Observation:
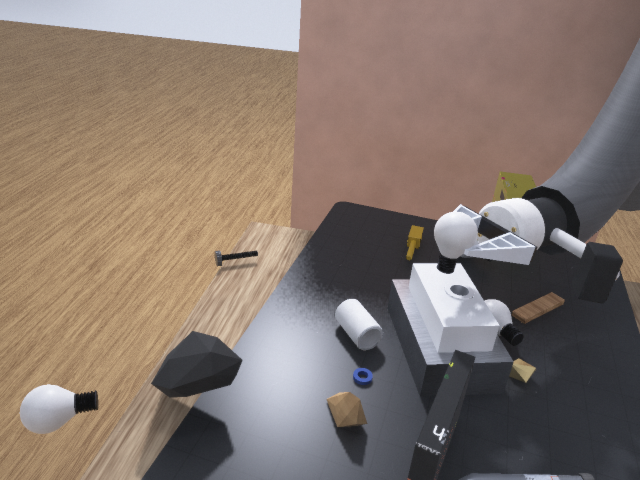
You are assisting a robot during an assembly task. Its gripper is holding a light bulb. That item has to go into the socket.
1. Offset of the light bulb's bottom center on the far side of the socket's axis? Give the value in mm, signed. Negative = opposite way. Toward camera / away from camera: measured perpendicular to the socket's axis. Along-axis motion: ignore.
-20

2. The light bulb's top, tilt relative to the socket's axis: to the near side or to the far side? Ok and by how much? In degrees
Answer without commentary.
Far side, 4°

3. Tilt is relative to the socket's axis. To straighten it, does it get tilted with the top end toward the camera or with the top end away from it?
Top toward

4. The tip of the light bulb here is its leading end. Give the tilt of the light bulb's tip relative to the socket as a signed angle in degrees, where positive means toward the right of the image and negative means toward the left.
-3°

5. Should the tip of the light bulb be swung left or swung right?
It should be swung right.
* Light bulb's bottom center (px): (445, 269)
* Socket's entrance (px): (459, 290)
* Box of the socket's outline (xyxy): [450, 284, 468, 295]
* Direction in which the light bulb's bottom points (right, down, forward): [-0.13, 0.88, 0.45]
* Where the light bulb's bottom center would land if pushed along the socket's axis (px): (439, 296)
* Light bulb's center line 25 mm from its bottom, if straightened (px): (450, 246)
